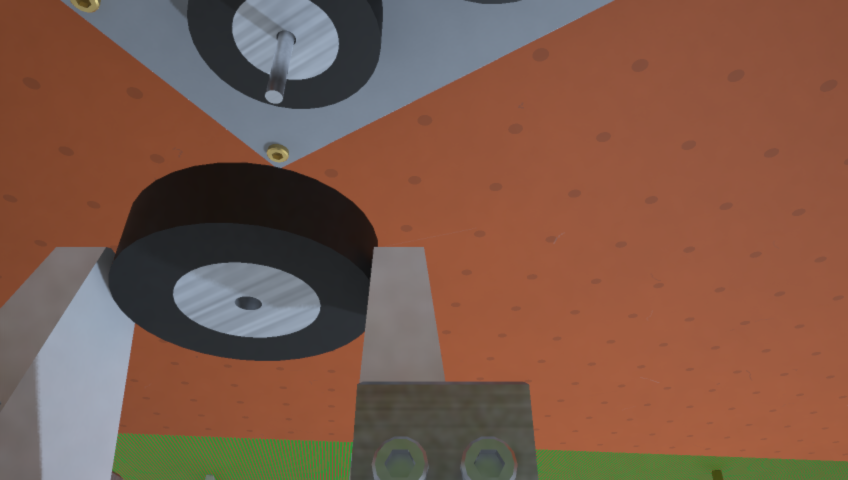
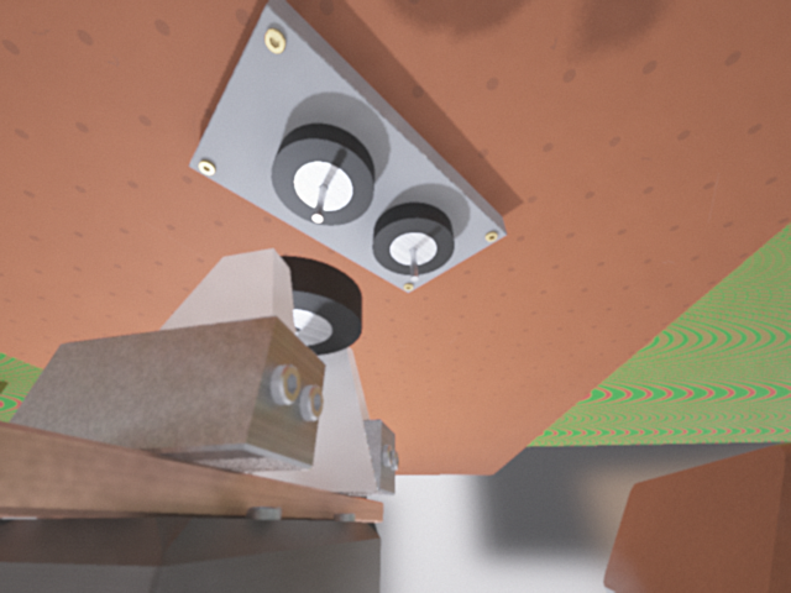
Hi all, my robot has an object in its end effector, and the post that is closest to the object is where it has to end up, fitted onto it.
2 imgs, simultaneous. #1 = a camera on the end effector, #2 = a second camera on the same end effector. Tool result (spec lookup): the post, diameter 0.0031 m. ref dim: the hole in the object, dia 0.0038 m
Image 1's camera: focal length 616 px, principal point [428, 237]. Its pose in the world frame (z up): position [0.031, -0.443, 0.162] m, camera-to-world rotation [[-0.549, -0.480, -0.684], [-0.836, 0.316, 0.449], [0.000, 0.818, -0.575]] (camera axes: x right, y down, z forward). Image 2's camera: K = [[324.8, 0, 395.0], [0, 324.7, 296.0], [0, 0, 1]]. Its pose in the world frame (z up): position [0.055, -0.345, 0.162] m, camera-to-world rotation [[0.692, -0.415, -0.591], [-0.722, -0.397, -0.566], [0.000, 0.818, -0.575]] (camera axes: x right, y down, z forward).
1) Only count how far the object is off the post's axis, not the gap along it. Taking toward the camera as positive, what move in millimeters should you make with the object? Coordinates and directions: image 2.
2 mm

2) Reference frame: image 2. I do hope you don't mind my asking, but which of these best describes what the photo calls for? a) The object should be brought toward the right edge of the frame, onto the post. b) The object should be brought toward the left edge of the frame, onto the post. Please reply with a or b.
a

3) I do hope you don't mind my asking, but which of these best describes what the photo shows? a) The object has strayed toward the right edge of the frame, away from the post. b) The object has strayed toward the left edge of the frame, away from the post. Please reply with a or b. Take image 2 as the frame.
b

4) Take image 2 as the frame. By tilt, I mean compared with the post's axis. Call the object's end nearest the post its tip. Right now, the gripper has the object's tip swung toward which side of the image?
Left

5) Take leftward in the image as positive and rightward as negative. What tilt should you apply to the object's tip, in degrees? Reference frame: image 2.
-3°

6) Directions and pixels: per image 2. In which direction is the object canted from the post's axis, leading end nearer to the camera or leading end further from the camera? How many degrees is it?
0°
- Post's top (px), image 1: [273, 97]
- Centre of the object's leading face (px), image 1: [258, 242]
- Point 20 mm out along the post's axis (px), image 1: [256, 181]
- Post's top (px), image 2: [317, 218]
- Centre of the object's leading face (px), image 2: [298, 295]
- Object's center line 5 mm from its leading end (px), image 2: [296, 310]
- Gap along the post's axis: 31 mm
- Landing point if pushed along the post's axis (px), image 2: [313, 223]
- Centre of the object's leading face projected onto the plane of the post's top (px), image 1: [284, 105]

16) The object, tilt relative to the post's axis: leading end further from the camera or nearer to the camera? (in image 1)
Further

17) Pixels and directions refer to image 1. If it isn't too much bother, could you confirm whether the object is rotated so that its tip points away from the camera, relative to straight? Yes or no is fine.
Yes
